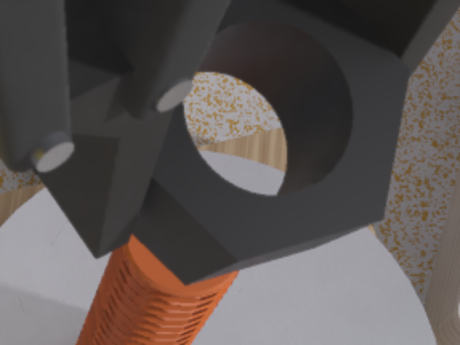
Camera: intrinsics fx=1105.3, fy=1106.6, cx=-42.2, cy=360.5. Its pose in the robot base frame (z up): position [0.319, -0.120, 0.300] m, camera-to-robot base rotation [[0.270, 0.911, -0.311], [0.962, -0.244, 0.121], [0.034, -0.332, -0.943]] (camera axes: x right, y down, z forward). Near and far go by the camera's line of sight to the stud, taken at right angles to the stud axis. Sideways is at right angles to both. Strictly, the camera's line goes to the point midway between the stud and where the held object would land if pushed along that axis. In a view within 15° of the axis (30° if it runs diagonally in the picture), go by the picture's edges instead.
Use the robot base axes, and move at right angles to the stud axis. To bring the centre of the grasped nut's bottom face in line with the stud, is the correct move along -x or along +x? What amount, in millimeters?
-x, 1.1 mm
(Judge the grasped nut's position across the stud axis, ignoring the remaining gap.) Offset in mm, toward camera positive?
4.0 mm
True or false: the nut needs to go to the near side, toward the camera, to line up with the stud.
False
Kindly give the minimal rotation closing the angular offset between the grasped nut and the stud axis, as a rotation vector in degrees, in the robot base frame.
[3, -15, 0]
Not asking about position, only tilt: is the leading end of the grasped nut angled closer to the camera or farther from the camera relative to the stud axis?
farther
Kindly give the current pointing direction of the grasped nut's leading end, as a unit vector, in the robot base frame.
[-0.26, -0.06, -0.96]
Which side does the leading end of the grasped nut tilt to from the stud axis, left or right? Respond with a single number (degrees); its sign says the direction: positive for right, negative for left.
-13
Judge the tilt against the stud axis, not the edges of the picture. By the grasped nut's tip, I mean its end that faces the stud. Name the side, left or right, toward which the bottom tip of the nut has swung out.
left
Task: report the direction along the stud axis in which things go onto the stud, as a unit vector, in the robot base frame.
[0.00, 0.00, -1.00]
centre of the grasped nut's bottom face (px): [212, 149]
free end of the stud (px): [185, 238]
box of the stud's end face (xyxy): [127, 186, 242, 291]
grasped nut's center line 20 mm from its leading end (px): [268, 107]
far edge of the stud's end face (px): [207, 192]
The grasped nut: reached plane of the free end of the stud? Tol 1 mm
no
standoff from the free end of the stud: 36.2 mm
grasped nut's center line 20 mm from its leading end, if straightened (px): [248, 75]
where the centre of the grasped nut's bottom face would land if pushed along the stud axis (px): [163, 249]
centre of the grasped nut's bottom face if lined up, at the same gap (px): [237, 136]
